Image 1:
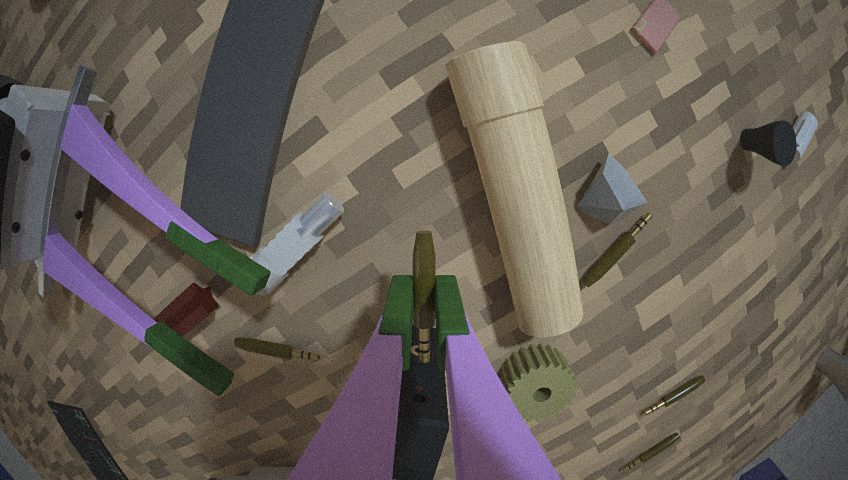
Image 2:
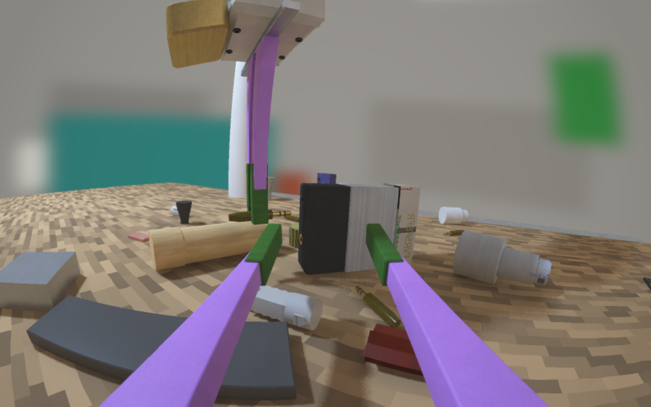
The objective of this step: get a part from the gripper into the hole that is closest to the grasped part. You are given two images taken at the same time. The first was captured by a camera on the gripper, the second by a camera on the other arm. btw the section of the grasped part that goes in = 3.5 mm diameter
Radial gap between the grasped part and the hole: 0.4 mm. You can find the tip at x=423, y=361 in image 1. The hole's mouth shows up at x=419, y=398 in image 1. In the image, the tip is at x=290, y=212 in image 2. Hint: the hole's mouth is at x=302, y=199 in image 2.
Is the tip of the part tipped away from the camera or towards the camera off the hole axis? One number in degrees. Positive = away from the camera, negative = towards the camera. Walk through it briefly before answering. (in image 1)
If it were straight, the part would be seen about 57° from end-on
It's seen about 58° from end-on
Its back end leans 58 - 57 = 1° away from the camera, so its tip points towards the camera
Answer: -1
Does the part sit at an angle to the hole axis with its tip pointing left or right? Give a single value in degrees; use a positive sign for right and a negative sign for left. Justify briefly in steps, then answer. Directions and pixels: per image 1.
Tip at x=423, y=361
30 mm back along its center line: x=423, y=276
If it were straight, that would be at x=441, y=279
The difference has a component of 17.6 px left
At about 3.32 px/mm, that's 17.6 / 3.32 = 5.3 mm
Its back end leans asin(5.3 / 30) = 10° that way, so its tip points right
Answer: 10
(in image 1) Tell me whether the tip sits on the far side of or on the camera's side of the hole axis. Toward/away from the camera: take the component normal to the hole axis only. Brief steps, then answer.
Image 1: tip at x=423, y=361, hole at x=419, y=398
Image 2: tip at x=290, y=212, hole at x=302, y=199
Let g be the gap along the axis, d the offset away from image 1's camera, and s the offset to the right in image 1
s ≈ -1.0 mm
In image 1 it looks 12.4 mm out along the axis: 0.78 g + 0.63 d = 12.4
In image 2 it looks 9.5 mm across the axis (down is positive): 0.97 d - 0.26 s = 9.5
Solving: g = 8.2 mm, d = 9.5 mm
Answer: Far side
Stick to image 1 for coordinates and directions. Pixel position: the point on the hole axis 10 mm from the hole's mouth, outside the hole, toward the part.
x=424, y=374
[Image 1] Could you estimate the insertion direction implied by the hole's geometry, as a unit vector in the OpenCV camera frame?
[-0.17, 0.95, 0.26]
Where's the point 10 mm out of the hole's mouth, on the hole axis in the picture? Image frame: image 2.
x=288, y=199
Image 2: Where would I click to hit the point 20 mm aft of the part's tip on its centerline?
x=263, y=215
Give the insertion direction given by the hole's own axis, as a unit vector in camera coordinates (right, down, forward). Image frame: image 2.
[0.95, 0.00, 0.32]
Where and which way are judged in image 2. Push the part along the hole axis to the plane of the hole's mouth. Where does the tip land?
x=301, y=212
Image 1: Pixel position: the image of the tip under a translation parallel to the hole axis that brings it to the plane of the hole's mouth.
x=419, y=380
